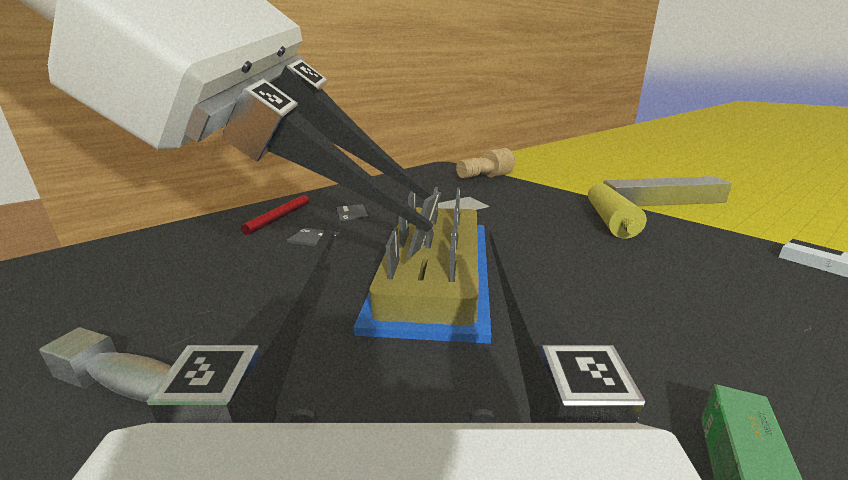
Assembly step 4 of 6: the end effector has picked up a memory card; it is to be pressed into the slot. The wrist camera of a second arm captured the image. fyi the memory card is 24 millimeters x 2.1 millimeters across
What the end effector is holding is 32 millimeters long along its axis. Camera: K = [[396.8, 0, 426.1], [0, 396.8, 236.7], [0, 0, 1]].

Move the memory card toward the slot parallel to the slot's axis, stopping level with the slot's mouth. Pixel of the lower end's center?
(416, 268)

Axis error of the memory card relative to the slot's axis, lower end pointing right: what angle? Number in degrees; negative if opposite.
-18

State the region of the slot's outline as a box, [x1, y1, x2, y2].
[417, 258, 427, 280]

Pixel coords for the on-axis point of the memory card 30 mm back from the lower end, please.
(432, 199)

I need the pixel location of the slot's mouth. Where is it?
(422, 268)

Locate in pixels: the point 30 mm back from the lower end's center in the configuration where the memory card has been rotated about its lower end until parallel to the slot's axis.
(414, 197)

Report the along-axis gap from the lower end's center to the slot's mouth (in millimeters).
11 mm

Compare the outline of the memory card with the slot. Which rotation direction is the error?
Clockwise

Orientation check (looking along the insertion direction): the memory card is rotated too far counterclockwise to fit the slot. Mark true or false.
False

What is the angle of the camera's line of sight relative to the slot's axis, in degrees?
61 deg

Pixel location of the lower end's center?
(415, 250)

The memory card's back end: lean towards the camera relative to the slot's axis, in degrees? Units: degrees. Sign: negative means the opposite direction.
-2

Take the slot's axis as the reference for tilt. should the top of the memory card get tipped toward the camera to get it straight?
yes

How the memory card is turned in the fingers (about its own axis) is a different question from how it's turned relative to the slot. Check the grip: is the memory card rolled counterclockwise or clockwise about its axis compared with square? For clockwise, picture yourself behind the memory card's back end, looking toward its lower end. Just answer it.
clockwise
